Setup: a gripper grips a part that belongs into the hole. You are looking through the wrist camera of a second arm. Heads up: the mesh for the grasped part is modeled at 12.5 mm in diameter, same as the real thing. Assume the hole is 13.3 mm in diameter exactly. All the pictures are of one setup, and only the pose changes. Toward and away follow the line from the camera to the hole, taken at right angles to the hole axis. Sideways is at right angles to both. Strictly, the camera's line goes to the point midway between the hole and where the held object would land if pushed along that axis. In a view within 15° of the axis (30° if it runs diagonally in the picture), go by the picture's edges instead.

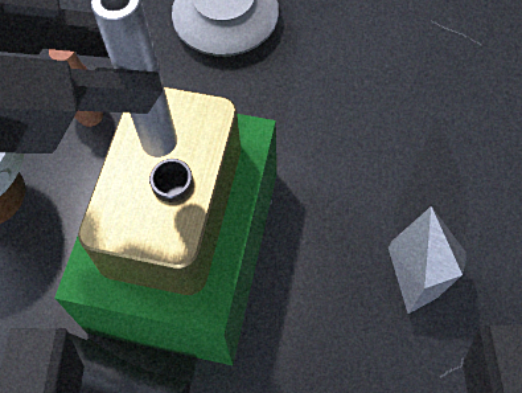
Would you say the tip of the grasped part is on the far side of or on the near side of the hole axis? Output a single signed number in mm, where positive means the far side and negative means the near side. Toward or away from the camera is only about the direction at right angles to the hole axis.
0.0

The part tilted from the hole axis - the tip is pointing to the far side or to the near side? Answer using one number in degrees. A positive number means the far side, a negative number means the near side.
0

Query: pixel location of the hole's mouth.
(170, 177)

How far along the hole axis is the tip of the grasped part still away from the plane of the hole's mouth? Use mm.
29.0 mm

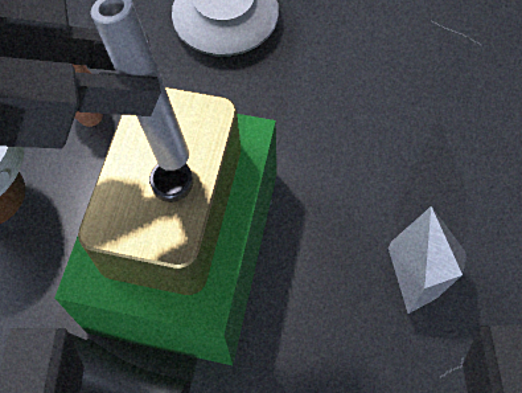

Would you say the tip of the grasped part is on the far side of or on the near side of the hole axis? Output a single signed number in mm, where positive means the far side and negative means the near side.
3.9

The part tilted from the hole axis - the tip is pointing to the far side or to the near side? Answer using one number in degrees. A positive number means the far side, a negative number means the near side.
-9

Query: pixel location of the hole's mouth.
(170, 177)

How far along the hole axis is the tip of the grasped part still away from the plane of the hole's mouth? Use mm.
8.3 mm

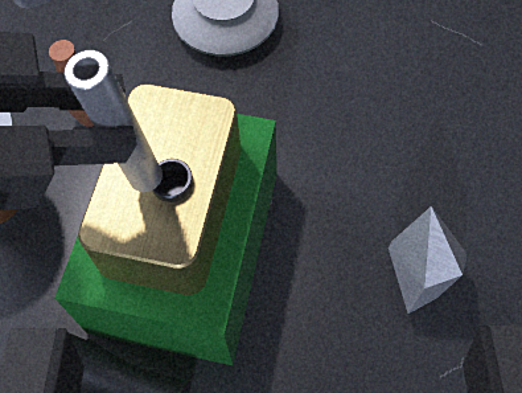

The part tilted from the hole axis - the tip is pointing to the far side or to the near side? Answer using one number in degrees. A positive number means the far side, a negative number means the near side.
1

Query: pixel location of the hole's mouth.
(170, 177)

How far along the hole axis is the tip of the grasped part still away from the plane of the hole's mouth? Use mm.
5.7 mm

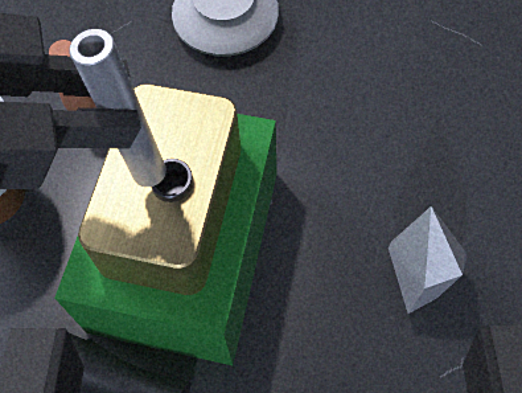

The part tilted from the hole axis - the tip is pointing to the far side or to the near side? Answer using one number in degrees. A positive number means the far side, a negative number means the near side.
-2

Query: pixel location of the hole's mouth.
(170, 177)

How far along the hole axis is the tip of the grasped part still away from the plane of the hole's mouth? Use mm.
9.2 mm

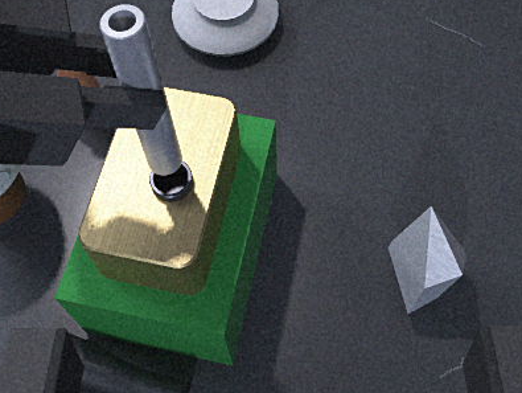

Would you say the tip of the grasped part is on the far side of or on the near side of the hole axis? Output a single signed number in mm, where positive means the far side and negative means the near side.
0.0

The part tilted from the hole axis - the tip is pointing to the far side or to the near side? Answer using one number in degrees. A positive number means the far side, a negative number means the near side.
-3

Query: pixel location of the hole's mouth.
(170, 177)

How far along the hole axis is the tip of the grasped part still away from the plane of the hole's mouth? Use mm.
14.8 mm

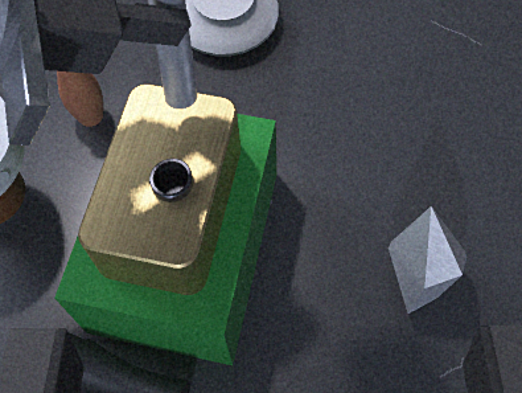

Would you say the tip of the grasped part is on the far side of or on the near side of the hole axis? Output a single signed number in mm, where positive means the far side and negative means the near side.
26.1

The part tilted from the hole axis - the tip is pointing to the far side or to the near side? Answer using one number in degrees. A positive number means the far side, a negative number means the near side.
-11

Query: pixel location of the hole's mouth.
(170, 177)

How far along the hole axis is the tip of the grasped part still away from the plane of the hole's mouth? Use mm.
11.0 mm

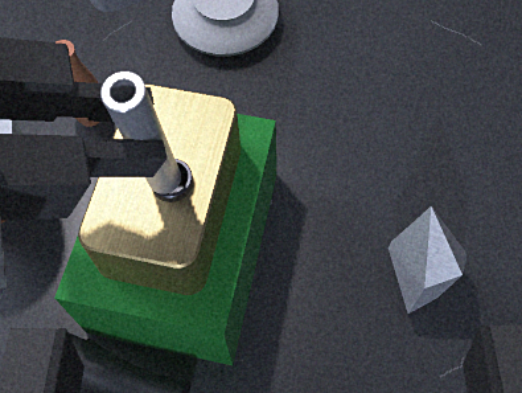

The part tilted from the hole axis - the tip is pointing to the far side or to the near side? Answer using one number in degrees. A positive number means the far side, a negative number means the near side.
6

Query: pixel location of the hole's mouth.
(170, 177)

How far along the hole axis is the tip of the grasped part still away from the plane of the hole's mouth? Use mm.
0.9 mm

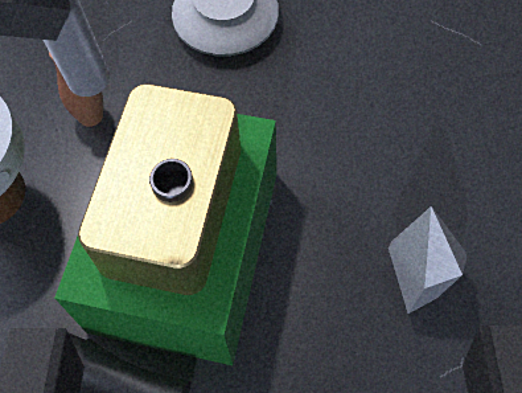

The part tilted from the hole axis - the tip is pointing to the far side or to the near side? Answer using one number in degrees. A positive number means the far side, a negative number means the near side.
3

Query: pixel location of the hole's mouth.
(170, 177)

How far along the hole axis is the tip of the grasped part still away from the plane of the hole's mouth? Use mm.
70.3 mm
